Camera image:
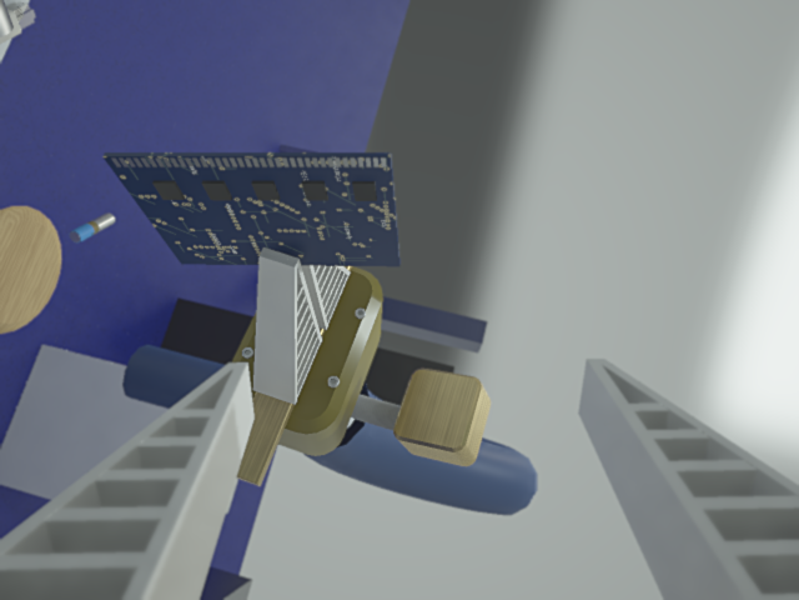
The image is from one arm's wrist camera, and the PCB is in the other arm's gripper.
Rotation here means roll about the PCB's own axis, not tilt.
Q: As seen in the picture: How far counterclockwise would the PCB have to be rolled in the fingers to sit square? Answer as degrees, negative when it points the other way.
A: -16
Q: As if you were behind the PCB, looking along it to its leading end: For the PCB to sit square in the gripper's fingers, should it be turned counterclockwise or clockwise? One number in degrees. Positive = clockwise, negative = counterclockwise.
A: -16
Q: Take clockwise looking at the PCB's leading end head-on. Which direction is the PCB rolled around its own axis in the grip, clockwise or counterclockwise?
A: counterclockwise
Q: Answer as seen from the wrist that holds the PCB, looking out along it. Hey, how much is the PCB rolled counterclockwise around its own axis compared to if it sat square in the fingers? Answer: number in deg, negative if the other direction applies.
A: -16
